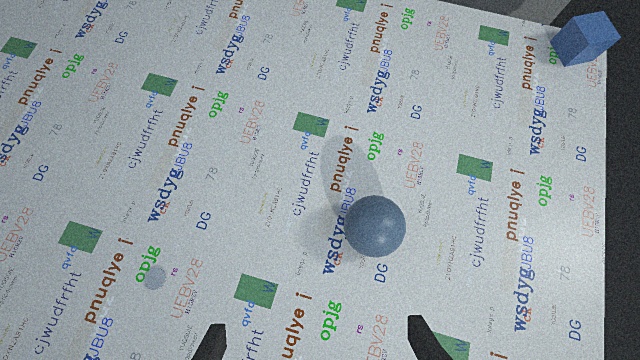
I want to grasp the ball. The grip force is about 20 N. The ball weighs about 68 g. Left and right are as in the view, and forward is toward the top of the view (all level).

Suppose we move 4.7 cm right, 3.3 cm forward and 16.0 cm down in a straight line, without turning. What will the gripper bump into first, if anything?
Nothing
